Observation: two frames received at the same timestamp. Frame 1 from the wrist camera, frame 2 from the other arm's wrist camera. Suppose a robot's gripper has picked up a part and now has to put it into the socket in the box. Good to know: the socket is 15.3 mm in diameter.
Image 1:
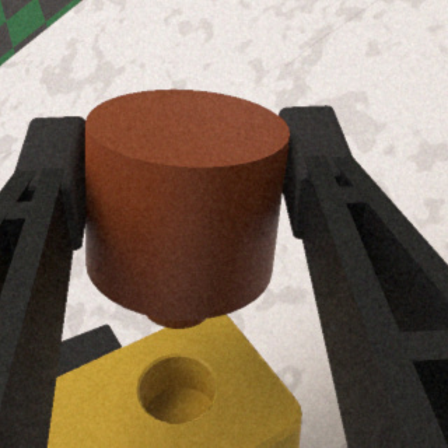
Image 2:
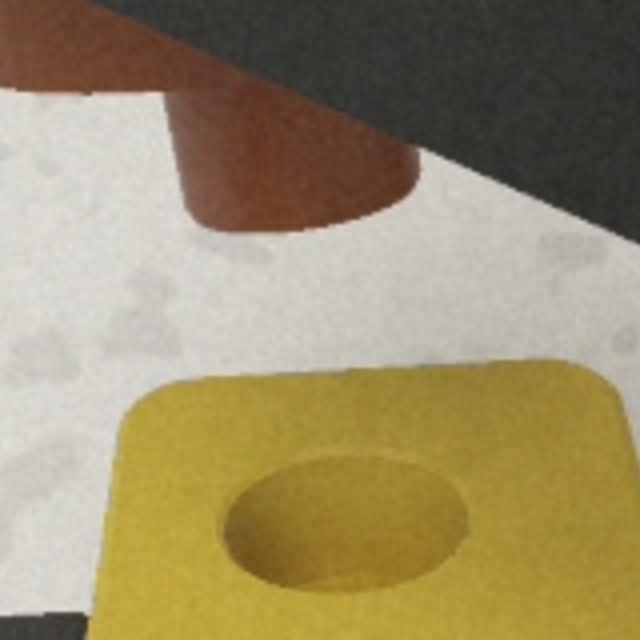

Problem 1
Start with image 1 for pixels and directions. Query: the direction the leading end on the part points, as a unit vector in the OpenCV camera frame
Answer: [-0.07, 0.93, 0.36]

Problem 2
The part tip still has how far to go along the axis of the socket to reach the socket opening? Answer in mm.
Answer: 20.8 mm

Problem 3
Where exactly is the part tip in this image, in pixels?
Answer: (176, 305)

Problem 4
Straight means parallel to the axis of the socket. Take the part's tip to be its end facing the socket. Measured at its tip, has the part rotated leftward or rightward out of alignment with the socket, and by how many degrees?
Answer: Leftward, 5.7°

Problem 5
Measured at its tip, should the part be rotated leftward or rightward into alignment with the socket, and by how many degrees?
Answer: Rightward, 5.7°

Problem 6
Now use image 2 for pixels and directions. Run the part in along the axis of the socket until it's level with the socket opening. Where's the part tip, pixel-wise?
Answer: (328, 503)

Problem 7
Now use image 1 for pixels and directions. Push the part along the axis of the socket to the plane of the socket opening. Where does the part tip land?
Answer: (181, 379)

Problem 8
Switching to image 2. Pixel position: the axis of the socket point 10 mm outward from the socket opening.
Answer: (335, 376)

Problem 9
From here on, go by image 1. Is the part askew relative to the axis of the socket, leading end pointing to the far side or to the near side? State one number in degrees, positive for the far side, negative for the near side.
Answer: -8.5

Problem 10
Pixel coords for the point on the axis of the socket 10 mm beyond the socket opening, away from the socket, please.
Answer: (175, 352)

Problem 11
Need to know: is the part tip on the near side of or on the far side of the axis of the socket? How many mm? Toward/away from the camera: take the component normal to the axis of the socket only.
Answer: Far side, 1.5 mm

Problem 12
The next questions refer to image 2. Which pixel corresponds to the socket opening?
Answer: (345, 515)

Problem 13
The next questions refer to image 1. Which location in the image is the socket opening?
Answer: (177, 386)

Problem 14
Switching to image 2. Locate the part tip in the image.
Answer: (304, 197)

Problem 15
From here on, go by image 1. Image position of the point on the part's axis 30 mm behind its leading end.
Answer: (185, 159)

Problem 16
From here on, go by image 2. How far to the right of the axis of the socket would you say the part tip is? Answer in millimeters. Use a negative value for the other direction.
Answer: -1.0
